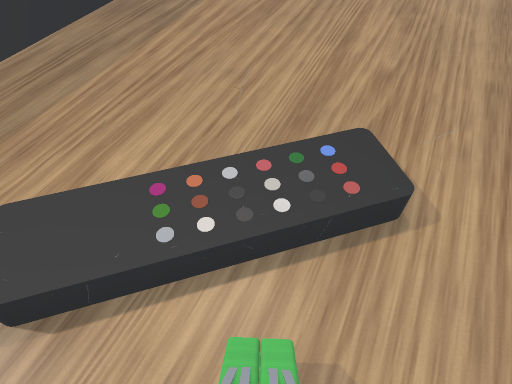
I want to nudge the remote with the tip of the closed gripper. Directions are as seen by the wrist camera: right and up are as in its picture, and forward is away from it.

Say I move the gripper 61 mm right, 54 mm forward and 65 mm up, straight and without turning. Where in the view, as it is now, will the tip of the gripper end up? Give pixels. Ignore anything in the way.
(387, 165)

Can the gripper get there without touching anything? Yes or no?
No

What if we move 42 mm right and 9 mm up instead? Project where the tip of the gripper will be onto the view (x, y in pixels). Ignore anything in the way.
(392, 328)
